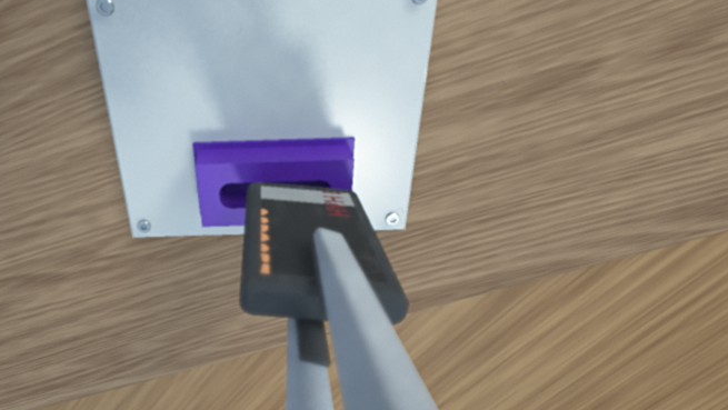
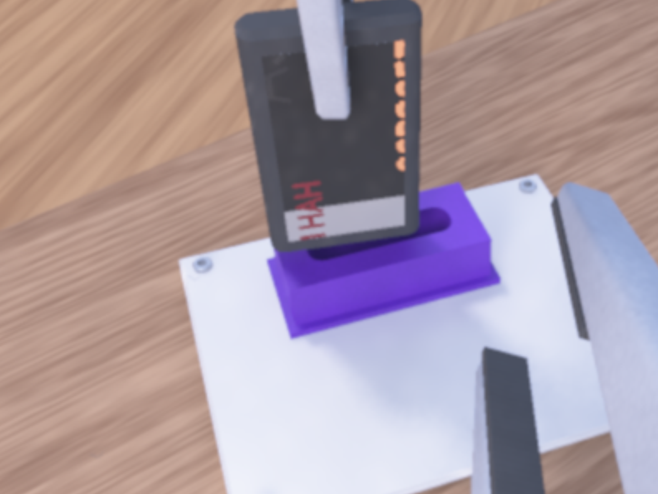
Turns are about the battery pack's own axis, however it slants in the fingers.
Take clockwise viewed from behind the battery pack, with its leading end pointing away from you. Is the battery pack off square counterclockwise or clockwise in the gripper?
counterclockwise
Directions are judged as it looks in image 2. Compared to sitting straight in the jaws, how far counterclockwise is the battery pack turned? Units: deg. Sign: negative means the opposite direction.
14
